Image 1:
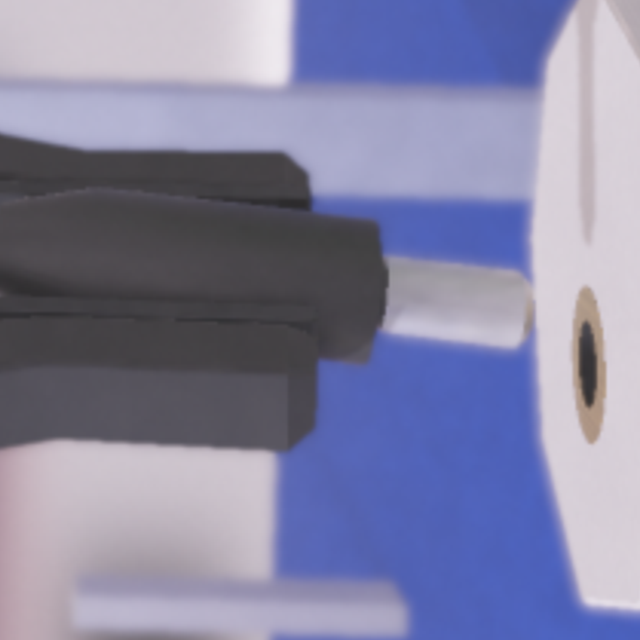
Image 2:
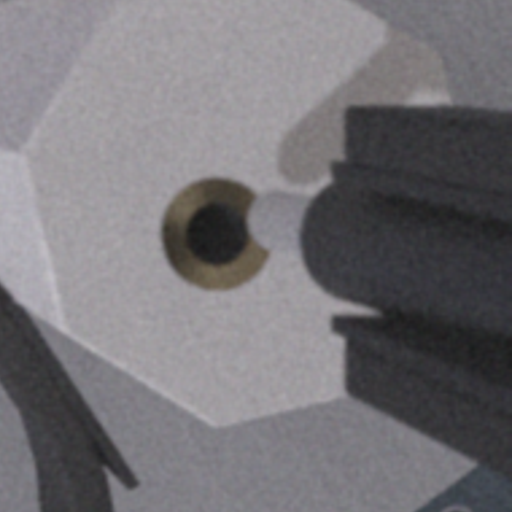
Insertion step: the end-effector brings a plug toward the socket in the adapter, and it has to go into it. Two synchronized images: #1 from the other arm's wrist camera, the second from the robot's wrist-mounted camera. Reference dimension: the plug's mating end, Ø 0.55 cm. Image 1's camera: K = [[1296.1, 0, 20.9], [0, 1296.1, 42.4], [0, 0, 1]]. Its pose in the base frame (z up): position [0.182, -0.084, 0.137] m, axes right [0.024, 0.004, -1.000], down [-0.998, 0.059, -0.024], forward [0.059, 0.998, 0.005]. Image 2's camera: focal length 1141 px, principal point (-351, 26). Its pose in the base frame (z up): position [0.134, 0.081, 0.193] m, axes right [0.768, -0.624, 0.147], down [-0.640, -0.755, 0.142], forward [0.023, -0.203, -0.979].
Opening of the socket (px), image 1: (588, 364)
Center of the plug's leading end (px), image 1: (528, 310)
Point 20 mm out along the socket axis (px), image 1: (299, 347)
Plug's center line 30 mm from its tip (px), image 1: (110, 260)
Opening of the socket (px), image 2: (216, 234)
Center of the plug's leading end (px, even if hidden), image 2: (270, 218)
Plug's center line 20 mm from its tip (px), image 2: (446, 259)
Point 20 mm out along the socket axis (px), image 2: (347, 276)
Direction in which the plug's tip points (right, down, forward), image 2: [-0.12, 0.01, 0.99]
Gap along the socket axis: 4.1 mm
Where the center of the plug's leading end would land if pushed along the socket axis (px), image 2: (246, 212)
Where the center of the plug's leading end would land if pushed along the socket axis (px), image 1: (588, 313)
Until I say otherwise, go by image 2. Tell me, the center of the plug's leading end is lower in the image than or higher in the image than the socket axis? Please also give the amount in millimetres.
Higher, 2.8 mm
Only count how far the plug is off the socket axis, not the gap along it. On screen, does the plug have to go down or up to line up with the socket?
Down
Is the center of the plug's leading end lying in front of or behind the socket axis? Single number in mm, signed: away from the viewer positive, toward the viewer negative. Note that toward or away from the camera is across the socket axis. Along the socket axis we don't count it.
2.2
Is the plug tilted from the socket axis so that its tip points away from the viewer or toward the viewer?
Toward
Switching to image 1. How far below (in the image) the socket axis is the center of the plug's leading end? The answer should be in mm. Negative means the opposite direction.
-3.5
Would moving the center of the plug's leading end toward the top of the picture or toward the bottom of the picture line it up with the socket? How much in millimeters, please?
Down, 3.5 mm
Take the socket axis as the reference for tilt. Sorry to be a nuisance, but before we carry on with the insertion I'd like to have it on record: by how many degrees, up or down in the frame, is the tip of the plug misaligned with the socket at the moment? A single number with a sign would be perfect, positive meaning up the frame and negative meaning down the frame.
-4°
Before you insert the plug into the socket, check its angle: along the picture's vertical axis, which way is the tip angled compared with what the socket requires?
Down
